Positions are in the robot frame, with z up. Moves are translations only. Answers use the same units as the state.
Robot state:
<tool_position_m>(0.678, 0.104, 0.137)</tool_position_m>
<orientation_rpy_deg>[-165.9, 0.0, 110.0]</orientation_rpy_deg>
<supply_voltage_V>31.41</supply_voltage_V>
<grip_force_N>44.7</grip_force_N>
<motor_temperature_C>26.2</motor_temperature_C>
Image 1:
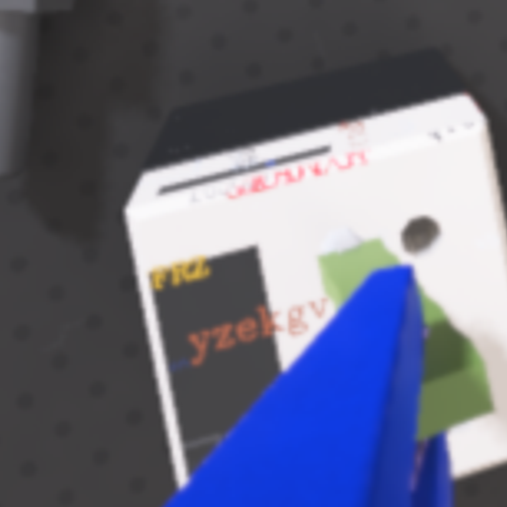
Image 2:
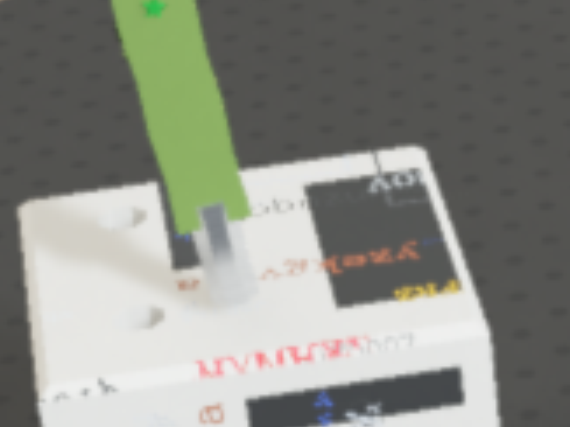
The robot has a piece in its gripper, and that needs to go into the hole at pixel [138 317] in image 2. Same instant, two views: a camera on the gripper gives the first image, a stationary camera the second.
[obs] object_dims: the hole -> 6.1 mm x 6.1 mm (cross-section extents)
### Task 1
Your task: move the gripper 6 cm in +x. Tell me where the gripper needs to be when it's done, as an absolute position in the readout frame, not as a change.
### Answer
(0.738, 0.104, 0.137)
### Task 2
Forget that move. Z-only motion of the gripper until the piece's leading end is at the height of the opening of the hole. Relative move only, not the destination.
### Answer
(0.000, 0.000, -0.003)
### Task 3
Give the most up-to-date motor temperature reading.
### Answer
26.2 C
